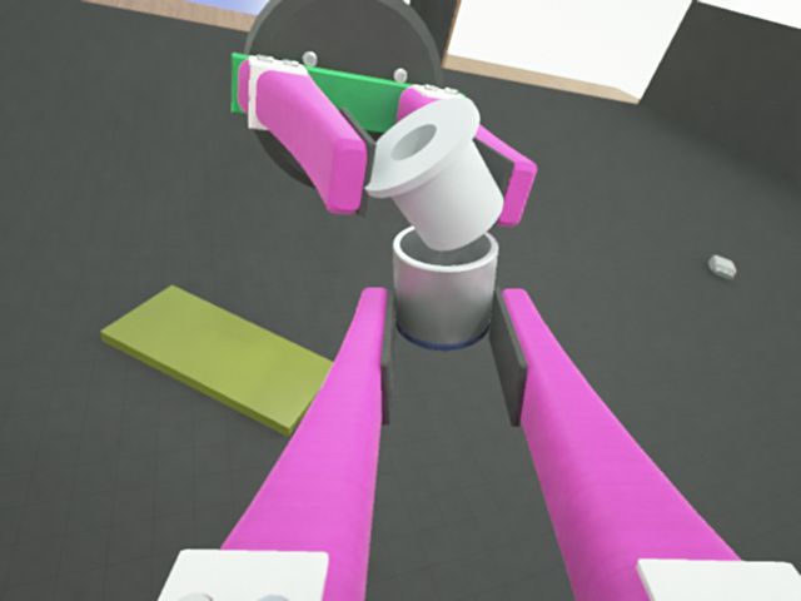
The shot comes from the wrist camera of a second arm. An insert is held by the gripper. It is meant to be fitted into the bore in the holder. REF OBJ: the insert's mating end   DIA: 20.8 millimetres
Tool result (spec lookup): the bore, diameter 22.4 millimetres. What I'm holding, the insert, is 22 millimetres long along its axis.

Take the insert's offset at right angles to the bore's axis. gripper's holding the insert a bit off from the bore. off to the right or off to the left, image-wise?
to the right

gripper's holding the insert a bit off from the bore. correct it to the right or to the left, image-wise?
to the left

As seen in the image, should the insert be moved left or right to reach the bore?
Left

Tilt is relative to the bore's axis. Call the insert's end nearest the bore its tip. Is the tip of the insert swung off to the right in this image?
Yes.

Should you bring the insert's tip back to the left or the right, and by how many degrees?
The left, 29.6°

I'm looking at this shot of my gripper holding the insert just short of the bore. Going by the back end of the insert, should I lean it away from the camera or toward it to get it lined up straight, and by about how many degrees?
Away from the camera, 14.0°

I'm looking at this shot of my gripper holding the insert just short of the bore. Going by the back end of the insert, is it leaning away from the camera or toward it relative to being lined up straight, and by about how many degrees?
Toward the camera, 14.0°
